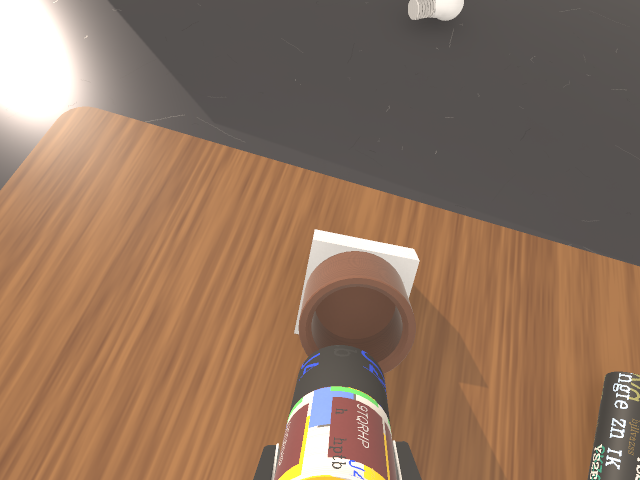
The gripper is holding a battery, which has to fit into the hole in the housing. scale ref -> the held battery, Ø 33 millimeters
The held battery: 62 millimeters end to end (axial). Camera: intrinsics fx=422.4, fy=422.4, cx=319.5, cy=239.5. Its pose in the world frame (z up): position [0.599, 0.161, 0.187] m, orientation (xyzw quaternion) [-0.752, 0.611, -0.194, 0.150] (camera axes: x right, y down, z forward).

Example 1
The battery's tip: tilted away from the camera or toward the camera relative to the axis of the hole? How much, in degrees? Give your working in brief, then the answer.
If it were straight, the battery would be seen about 37° from end-on
It's seen about 34° from end-on
Its back end leans 37 - 34 = 3° toward the camera, so its tip points away from the camera
Answer: away, 3°

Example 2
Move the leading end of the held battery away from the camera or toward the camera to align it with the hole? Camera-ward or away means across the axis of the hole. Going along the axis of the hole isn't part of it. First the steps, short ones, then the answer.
Tip at (341, 383), hole at (356, 330)
Gap along the axis ≈ 4.1 mm
Pushed straight in, it lands at (341, 377)
Its miss has a component of 46.0 px away from the camera
Scale that way ≈ 2.29 px/mm
Offset = 46.0 / 2.29 = 20.1 mm
Answer: toward

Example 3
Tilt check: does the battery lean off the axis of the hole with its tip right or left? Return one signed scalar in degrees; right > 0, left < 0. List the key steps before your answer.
Tip at (341, 383)
30 mm back along its center line: (337, 440)
If it were straight, that would be at (341, 445)
The difference has a component of 3.0 px left
At about 3.24 px/mm, that's 3.0 / 3.24 = 0.9 mm
Its back end leans asin(0.9 / 30) = 2° that way, so its tip points right
Answer: 2

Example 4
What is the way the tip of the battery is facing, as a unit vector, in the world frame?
[0.69, -0.04, -0.72]

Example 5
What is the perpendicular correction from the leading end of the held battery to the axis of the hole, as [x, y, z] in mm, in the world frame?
[14.4, -1.3, 15.4]

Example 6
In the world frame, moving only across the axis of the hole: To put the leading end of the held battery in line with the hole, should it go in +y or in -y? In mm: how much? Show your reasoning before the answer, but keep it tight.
Move right ≈ 6.5 mm, along [0.18, -0.97, 0.17]
Move away from the camera ≈ -20.1 mm, along [-0.66, -0.25, -0.71]
y: 6.5 × -0.97 + -20.1 × -0.25 = -1.3 mm
Answer: -y, 1.3 mm

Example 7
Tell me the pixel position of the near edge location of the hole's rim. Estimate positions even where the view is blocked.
(355, 289)

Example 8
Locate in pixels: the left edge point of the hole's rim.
(311, 331)

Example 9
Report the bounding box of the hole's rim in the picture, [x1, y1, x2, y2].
[311, 289, 402, 369]

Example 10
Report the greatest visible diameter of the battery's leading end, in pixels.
88 px

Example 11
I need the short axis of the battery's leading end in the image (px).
76 px

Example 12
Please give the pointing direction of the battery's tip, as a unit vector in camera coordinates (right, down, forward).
[0.08, -0.25, 0.96]

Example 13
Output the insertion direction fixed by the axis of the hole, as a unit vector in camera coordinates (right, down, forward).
[0.05, -0.32, 0.95]

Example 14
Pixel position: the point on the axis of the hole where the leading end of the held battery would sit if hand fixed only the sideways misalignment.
(357, 336)

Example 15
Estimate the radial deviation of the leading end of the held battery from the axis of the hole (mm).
21.2 mm
